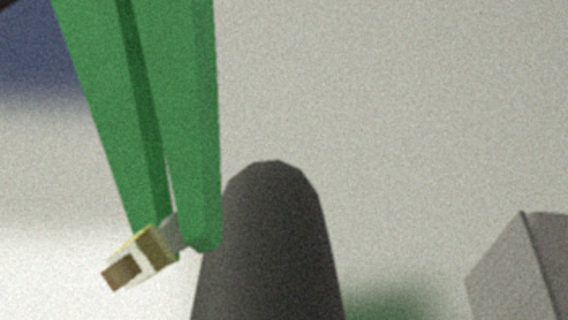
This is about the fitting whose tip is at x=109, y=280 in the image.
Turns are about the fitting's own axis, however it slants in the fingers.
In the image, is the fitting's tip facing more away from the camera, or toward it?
Toward
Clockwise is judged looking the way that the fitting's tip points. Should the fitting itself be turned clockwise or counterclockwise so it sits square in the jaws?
Counterclockwise
